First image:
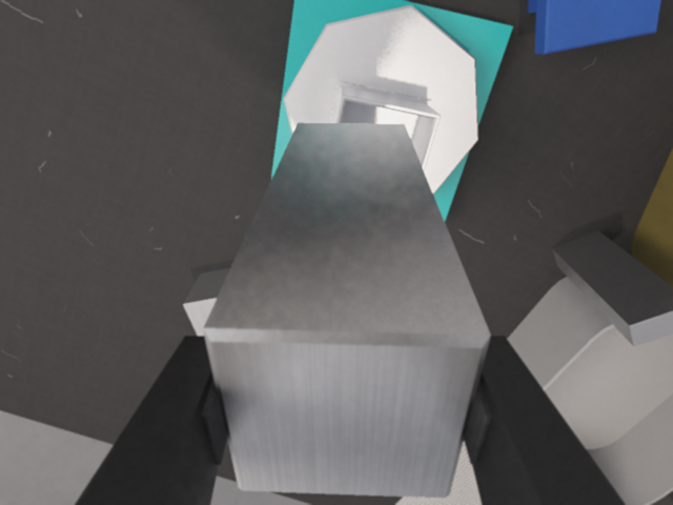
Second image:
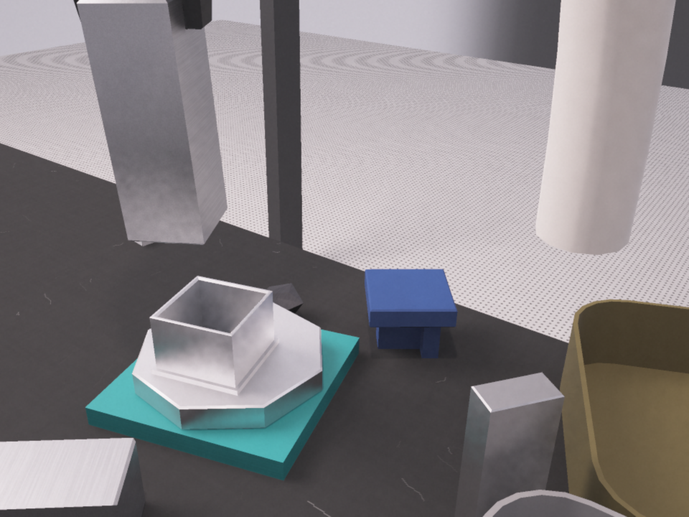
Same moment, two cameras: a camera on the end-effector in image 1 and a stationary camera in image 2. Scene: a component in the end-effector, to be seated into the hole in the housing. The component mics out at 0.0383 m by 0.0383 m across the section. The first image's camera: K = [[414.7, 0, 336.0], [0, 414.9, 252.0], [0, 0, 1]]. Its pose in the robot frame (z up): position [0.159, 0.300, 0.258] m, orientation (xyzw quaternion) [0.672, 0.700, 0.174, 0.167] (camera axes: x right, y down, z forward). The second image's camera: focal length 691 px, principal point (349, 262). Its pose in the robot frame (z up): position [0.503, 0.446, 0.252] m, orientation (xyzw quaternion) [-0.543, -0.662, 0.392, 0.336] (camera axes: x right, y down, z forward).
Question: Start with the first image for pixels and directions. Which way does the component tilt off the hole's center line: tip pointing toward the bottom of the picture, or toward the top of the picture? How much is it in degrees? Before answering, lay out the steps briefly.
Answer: Tip at (350, 173)
50 mm back along its center line: (348, 236)
If it were straight, that would be at (355, 227)
The difference has a component of 9.6 px toward the bottom of the picture
At about 3.24 px/mm, that's 9.6 / 3.24 = 3.0 mm
Its rear end leans asin(3.0 / 50) = 3° that way, so its tip points toward the top of the picture
Answer: Up, 3°
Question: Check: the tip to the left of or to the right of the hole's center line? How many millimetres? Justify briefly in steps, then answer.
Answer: Tip at (350, 173), hole at (379, 154)
Gap along the axis ≈ 41.8 mm
Pushed straight in, it lands at (347, 146)
Its miss has a component of 32.3 px left
Scale that way ≈ 2.1 px/mm
Offset = 32.3 / 2.1 = 15.4 mm
Answer: Left, 15.4 mm
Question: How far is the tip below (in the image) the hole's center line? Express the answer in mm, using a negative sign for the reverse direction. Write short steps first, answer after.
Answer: Tip at (350, 173), hole at (379, 154)
Gap along the axis ≈ 41.8 mm
Pushed straight in, it lands at (347, 146)
Its miss has a component of 8.4 px toward the top of the picture
Scale that way ≈ 2.1 px/mm
Offset = 8.4 / 2.1 = 4.0 mm
Answer: -4.0
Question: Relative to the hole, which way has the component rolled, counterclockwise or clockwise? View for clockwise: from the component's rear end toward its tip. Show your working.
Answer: Across its tip, its midline runs from (303, 172) to (396, 173)
Matched to the hole, that would run from (303, 163) to (395, 182)
So it's rolled about 11° counterclockwise
Answer: Counterclockwise
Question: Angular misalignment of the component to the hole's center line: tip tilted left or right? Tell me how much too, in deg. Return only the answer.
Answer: Right, 2°
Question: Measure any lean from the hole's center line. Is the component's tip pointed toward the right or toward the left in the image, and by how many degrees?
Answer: Toward the right, 2°
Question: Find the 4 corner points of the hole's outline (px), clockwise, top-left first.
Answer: (345, 100), (434, 119), (409, 203), (328, 187)
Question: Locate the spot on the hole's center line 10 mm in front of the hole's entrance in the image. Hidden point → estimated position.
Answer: (381, 160)
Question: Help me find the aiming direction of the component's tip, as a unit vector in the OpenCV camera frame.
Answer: [0.04, -0.52, 0.85]
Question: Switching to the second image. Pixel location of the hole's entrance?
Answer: (213, 303)
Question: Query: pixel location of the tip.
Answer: (180, 225)
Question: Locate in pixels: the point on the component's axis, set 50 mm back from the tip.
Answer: (164, 130)
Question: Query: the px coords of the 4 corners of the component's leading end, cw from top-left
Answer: (159, 208), (225, 211), (202, 244), (131, 241)
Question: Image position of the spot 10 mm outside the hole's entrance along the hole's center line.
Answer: (211, 286)
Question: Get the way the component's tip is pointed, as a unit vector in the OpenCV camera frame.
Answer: [0.02, 0.86, 0.51]
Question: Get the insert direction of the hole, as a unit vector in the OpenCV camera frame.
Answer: [-0.02, 0.88, 0.47]
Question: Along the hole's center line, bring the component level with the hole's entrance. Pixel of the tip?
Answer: (187, 296)
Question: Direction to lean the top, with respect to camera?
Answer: Away from the camera.
